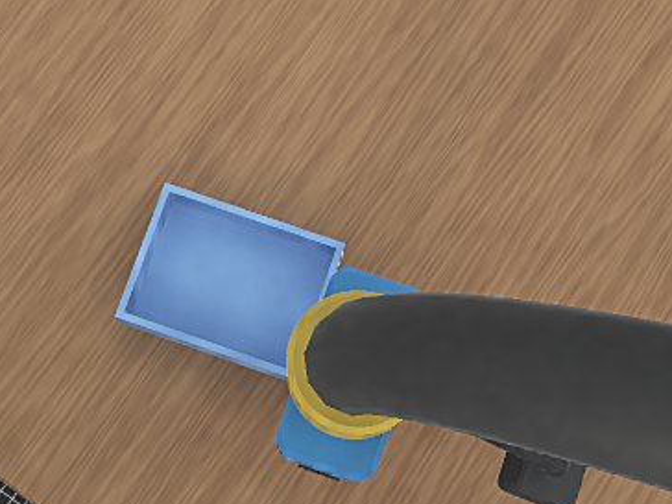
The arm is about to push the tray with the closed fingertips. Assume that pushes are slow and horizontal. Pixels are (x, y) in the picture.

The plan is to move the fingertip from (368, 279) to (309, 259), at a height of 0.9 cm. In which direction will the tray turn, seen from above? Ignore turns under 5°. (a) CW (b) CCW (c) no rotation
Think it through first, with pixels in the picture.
In the picture, it goes mostly left.
The center of mass is at (232, 285).
The push's line passes above the center of mass.
Pushing left, above the center of mass, turns it counterclockwise.
Answer: b
